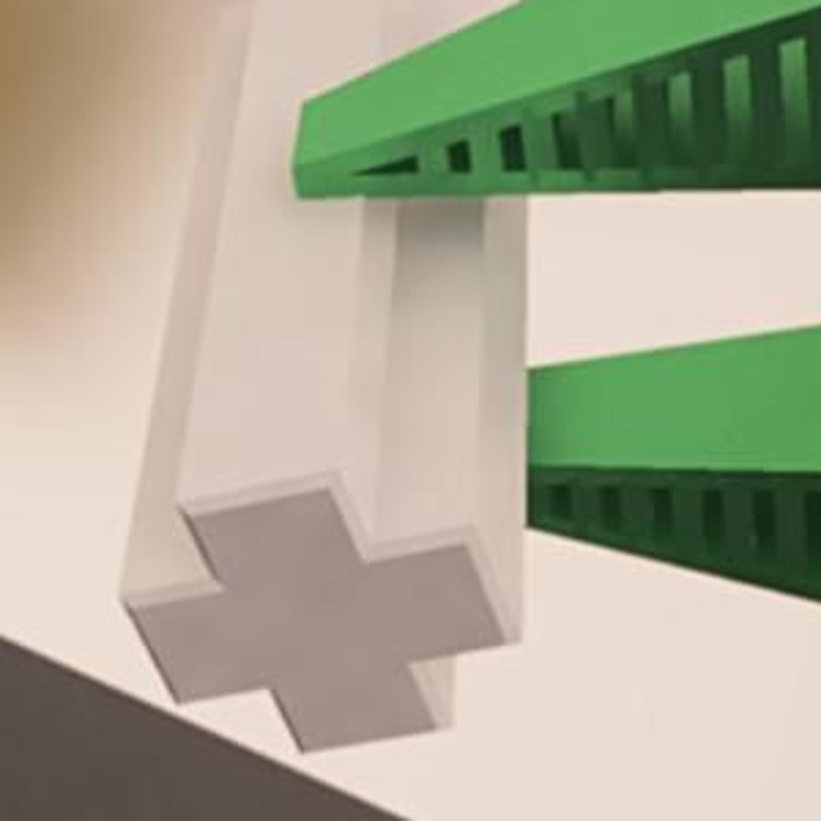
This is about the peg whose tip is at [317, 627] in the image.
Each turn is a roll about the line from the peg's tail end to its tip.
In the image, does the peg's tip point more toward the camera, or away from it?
Toward
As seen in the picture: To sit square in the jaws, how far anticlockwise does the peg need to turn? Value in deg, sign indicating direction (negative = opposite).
-10
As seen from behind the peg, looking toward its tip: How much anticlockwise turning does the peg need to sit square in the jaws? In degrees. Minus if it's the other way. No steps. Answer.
+10
